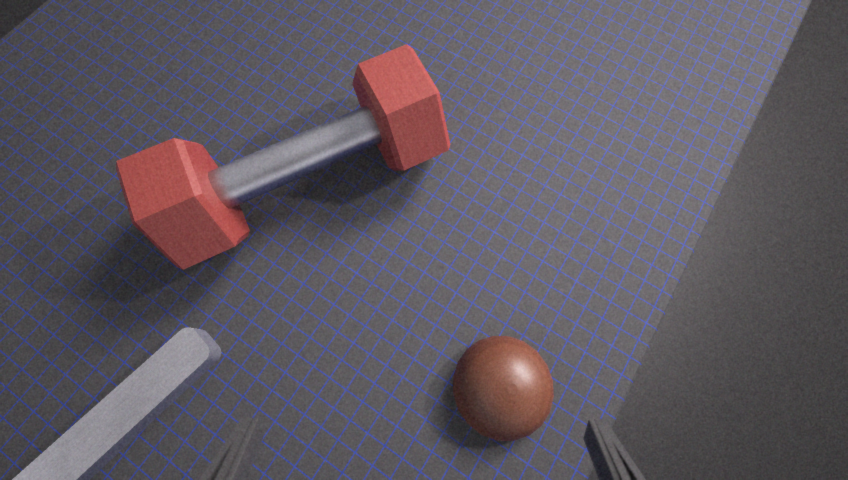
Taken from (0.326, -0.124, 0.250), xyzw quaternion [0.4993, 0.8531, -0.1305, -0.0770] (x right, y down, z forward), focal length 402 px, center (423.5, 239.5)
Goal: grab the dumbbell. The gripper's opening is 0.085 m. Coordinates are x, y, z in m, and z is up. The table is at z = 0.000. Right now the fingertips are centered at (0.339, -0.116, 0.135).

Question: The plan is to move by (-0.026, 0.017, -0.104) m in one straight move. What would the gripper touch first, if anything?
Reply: Nothing

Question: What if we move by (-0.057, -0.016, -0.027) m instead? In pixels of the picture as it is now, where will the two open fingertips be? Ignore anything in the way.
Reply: (345, 246) and (575, 247)

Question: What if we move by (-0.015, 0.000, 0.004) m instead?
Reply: (289, 375) and (612, 376)

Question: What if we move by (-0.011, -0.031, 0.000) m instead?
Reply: (195, 331) and (498, 333)

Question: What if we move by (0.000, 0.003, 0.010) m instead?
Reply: (256, 441) and (615, 442)
